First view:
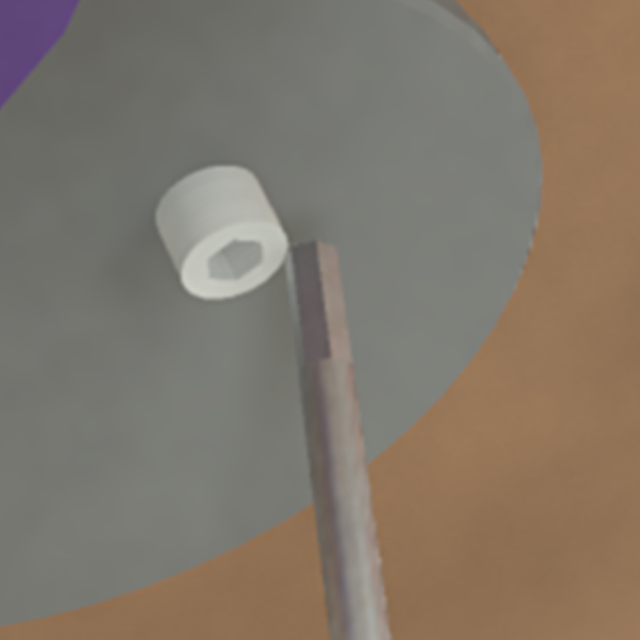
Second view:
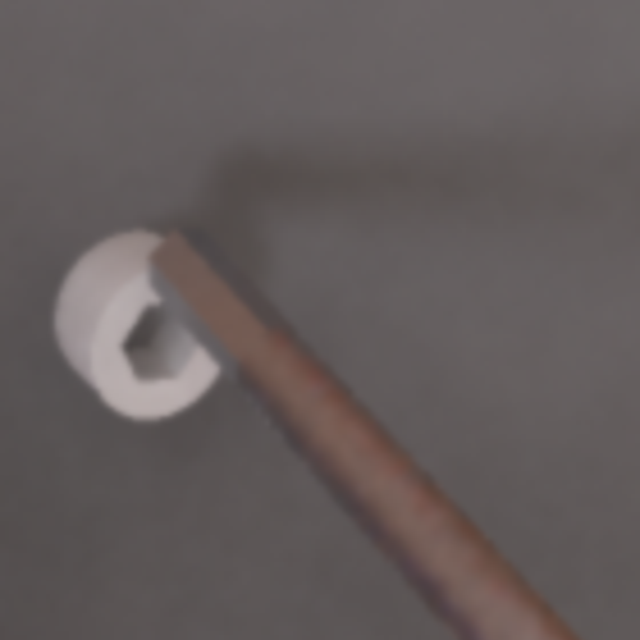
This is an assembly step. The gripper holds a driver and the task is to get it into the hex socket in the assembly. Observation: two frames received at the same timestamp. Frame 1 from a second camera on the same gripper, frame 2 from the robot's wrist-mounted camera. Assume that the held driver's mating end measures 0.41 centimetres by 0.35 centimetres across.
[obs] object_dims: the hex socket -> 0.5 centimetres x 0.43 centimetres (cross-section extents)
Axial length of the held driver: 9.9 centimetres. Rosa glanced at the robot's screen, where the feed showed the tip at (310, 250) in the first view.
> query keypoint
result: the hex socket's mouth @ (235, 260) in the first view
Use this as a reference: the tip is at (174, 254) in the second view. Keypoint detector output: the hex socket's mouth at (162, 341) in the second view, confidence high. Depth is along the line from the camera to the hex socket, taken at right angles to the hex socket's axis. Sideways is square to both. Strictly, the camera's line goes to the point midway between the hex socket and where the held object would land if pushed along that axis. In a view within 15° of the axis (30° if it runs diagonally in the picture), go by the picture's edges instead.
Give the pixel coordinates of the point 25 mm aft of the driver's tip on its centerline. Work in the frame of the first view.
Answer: (350, 567)
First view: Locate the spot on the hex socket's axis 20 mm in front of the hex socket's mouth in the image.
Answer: (336, 470)
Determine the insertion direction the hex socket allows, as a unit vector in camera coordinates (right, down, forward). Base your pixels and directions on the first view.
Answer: [-0.42, -0.73, 0.54]
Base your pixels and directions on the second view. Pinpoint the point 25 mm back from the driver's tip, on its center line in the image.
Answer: (435, 547)
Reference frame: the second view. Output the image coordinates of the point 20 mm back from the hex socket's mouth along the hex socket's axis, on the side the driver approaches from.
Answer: (316, 486)
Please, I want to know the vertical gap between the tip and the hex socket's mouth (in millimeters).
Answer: 2 mm
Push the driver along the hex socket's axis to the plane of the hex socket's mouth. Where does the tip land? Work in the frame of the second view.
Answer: (162, 244)
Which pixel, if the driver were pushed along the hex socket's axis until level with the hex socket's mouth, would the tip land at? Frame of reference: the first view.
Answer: (301, 234)
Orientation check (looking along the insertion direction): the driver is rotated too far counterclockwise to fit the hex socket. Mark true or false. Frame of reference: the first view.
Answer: False
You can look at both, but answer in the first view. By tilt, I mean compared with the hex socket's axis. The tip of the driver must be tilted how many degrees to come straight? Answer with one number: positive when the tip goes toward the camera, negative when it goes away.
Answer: -7°
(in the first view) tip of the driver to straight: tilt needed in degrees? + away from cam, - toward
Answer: +7°
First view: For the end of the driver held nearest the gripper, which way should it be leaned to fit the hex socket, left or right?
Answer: right
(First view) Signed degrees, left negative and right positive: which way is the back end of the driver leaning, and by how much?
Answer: -17°
